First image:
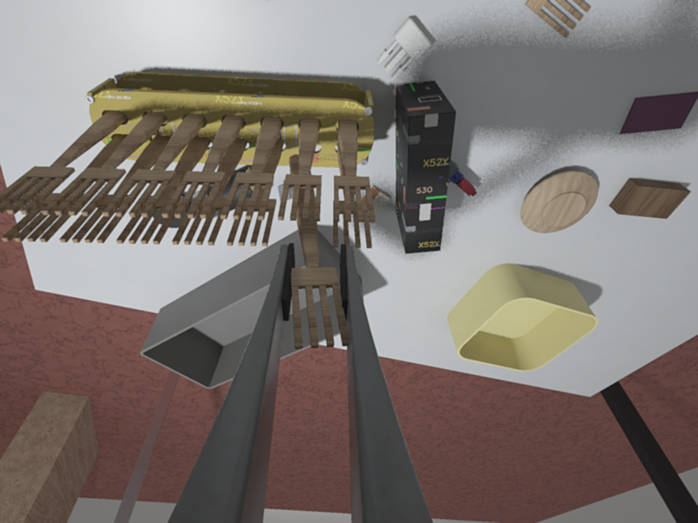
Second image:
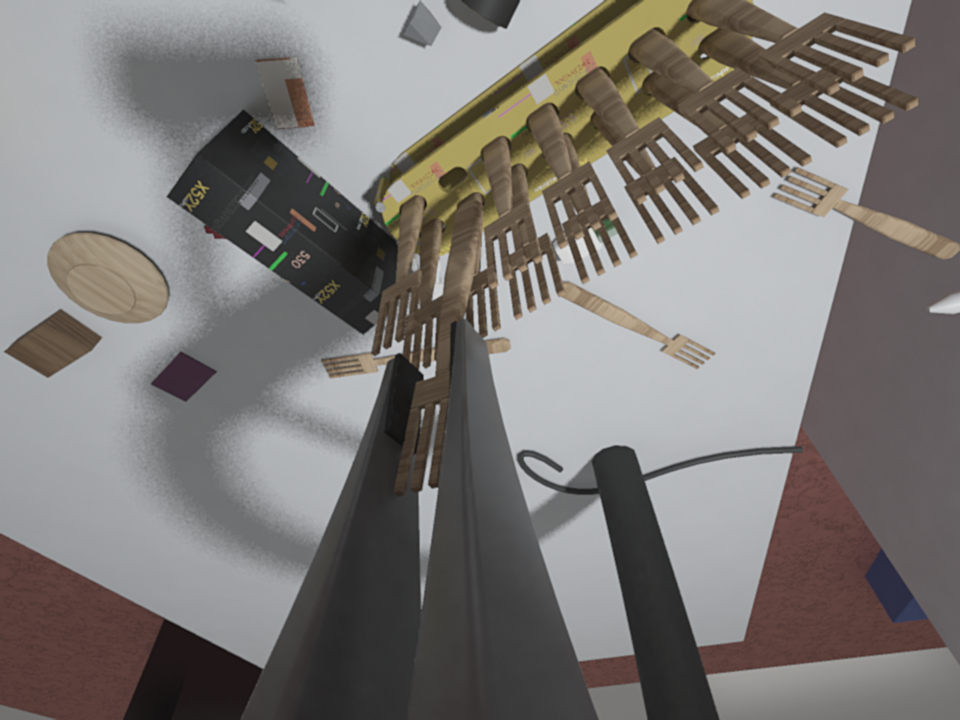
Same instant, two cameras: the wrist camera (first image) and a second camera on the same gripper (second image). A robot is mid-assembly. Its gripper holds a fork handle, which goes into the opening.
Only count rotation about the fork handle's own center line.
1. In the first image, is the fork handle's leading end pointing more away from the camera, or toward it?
Away

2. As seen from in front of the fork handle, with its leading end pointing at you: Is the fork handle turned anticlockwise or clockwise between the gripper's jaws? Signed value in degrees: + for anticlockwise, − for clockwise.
4
